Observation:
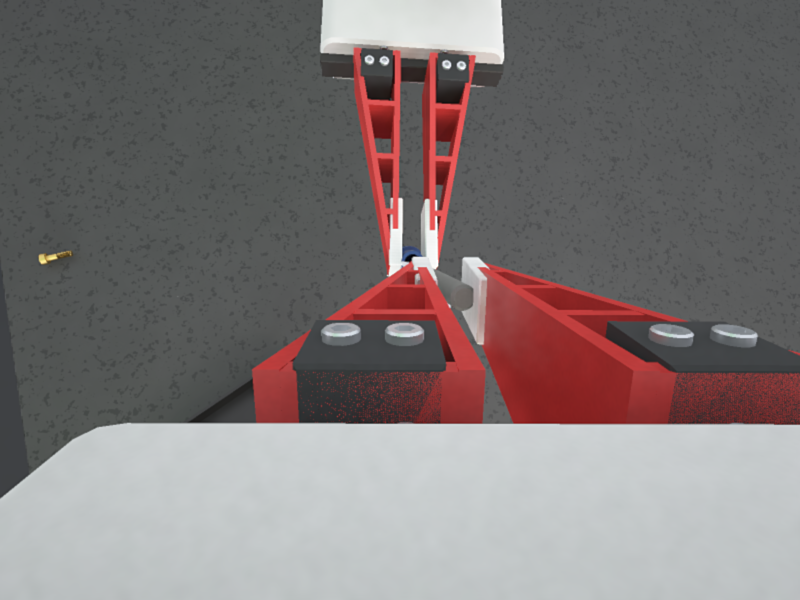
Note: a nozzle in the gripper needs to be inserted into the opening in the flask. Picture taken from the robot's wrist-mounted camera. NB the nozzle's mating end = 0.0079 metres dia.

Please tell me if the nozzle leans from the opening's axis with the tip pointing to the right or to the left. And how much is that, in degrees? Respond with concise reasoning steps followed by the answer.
Tip at (402, 262)
50 mm back along its center line: (429, 278)
If it were straight, that would be at (403, 267)
The difference has a component of 26.2 px to the right
At about 2.57 px/mm, that's 26.2 / 2.57 = 10.2 mm
Its rear end leans asin(10.2 / 50) = 12° that way, so its tip points to the left
=> left, 12 degrees

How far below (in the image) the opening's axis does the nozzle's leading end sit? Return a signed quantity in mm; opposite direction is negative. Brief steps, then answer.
Tip at (402, 262), opening at (412, 262)
Gap along the axis ≈ 0.3 mm
Pushed straight in, it lands at (402, 262)
Its miss has a component of 0.3 px toward the bottom of the picture
Scale that way ≈ 2.03 px/mm
Offset = 0.3 / 2.03 = 0.1 mm
=> 0.1

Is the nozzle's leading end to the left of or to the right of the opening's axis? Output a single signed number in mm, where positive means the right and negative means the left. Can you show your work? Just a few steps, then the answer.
Tip at (402, 262), opening at (412, 262)
Gap along the axis ≈ 0.3 mm
Pushed straight in, it lands at (402, 262)
Its miss has a component of 10.6 px to the left
Scale that way ≈ 2.02 px/mm
Offset = 10.6 / 2.02 = 5.2 mm
=> -5.2

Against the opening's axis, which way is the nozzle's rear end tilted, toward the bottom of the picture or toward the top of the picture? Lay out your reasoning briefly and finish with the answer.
Tip at (402, 262)
50 mm back along its center line: (429, 278)
If it were straight, that would be at (403, 267)
The difference has a component of 10.9 px toward the bottom of the picture
At about 2.57 px/mm, that's 10.9 / 2.57 = 4.2 mm
Its rear end leans asin(4.2 / 50) = 5° that way, so its tip points toward the top of the picture
=> down
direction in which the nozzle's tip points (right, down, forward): [-0.21, -0.20, 0.96]
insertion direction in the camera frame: [-0.01, -0.12, 0.99]
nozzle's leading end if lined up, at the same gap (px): (412, 262)
